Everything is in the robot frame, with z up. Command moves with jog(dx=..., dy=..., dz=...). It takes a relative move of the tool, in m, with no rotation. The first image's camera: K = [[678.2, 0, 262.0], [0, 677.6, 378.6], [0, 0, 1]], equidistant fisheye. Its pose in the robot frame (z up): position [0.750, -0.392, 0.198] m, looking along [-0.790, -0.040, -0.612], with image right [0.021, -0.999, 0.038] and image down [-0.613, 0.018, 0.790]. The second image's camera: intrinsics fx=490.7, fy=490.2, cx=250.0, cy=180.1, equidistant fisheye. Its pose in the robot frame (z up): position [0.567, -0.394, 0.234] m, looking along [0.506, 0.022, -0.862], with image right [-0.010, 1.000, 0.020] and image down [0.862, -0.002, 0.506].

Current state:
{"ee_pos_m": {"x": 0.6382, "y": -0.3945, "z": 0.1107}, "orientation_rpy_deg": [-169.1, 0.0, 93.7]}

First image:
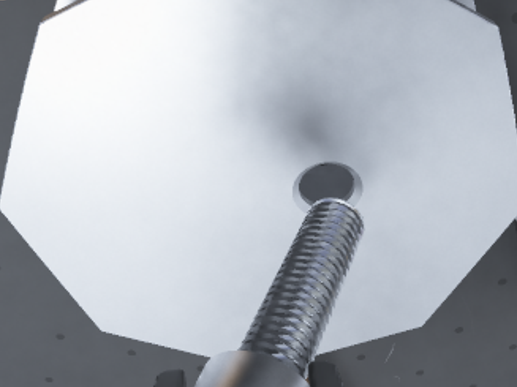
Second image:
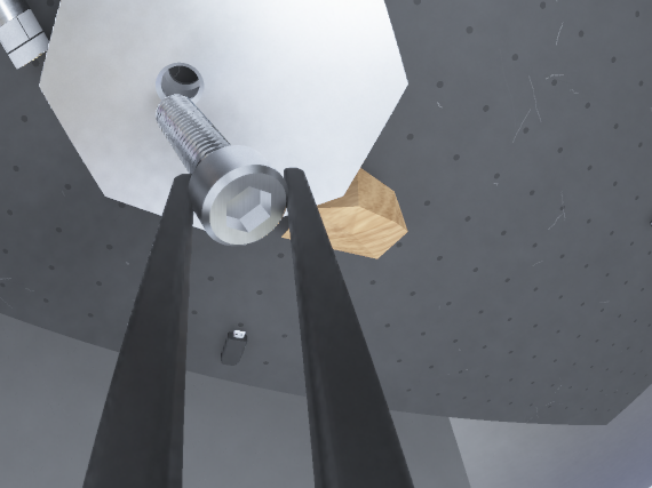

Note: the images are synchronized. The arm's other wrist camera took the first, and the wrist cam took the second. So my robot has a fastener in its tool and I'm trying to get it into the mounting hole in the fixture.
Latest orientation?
[-169.1, 0.0, 93.7]
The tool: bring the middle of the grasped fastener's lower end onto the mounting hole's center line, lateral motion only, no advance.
jog(dx=-0.0043, dy=-0.0001, dz=0.0000)
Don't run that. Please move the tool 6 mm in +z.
jog(dx=0.0000, dy=0.0000, dz=0.0060)
